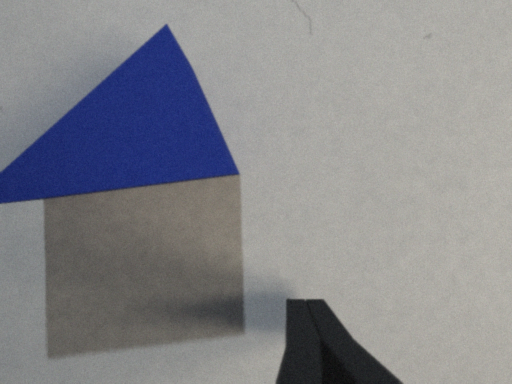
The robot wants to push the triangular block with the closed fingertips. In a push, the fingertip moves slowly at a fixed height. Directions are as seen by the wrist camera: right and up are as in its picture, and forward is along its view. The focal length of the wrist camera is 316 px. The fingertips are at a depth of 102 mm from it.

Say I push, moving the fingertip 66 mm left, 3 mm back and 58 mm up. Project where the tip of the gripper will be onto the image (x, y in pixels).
(95, 143)

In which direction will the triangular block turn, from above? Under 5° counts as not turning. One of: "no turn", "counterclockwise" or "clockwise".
clockwise

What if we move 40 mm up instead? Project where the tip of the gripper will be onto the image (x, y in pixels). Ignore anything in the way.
(304, 201)

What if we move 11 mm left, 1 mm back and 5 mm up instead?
(269, 312)
